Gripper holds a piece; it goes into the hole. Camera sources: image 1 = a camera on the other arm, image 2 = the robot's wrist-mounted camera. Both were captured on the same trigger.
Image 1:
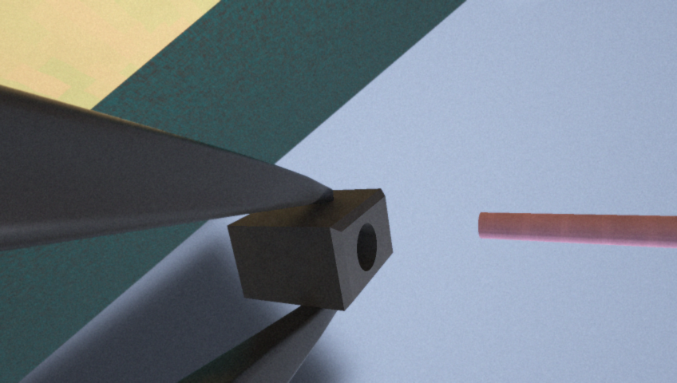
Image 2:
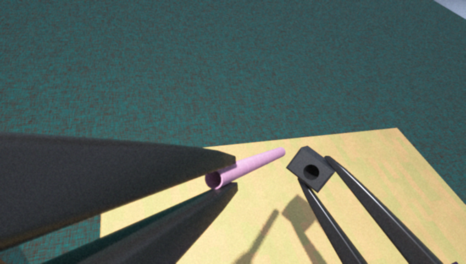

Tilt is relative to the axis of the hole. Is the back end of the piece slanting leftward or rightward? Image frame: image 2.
It slants rightward.

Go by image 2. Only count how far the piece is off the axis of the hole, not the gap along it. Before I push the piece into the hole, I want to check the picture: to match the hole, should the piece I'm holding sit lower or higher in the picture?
lower

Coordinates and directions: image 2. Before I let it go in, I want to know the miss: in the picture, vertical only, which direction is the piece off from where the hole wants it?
Up

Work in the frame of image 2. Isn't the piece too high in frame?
Yes

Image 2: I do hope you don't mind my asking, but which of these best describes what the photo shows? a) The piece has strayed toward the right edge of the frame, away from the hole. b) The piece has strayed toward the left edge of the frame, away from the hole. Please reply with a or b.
b

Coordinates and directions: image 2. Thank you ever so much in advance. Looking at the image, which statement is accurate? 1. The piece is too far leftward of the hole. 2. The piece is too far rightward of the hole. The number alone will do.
1

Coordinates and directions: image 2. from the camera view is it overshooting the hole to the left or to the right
to the left
